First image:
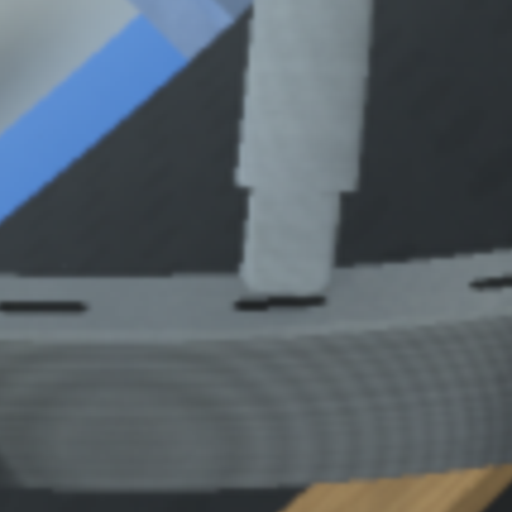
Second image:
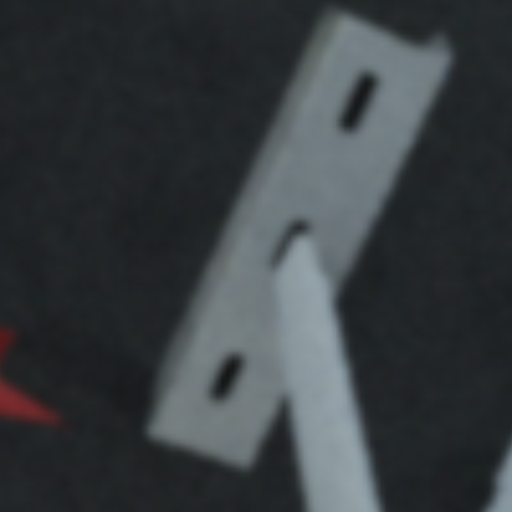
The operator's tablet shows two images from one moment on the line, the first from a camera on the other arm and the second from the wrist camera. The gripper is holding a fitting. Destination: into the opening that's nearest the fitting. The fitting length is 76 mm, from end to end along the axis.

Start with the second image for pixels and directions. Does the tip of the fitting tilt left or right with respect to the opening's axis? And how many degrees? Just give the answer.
left, 7 deg

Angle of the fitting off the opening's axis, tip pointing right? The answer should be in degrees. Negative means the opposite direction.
-7

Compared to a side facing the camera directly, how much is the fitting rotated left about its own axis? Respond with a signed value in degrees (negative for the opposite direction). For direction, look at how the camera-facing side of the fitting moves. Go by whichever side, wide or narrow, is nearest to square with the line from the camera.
-31

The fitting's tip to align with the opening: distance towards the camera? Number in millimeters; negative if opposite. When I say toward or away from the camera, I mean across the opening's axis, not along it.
0.7

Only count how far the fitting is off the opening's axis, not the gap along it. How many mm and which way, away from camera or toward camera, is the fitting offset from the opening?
0.7 mm away from the camera.

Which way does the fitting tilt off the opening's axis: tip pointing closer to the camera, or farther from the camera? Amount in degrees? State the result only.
closer, 11 deg
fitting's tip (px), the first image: [285, 290]
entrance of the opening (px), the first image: [279, 303]
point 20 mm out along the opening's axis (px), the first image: [272, 88]
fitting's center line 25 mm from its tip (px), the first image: [313, 11]
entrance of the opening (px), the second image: [290, 247]
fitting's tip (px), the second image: [292, 256]
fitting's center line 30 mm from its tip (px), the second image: [328, 439]
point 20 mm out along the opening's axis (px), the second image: [287, 333]
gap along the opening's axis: 1.0 mm
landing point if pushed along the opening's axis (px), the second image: [292, 252]
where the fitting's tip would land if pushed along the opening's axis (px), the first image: [285, 300]
